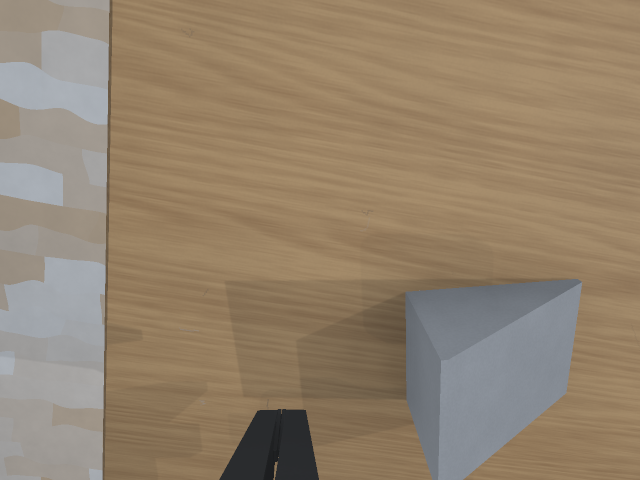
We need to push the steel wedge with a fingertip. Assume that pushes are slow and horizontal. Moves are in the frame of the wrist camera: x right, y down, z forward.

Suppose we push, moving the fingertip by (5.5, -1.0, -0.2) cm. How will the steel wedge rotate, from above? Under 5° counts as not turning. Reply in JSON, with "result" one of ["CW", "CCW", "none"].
{"result": "CW"}

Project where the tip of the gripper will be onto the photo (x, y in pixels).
(460, 385)

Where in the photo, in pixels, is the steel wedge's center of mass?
(478, 367)

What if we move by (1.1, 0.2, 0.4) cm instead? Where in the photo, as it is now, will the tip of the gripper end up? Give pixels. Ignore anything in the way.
(316, 416)

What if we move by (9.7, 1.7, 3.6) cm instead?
(532, 417)

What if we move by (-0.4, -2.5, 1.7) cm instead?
(275, 323)
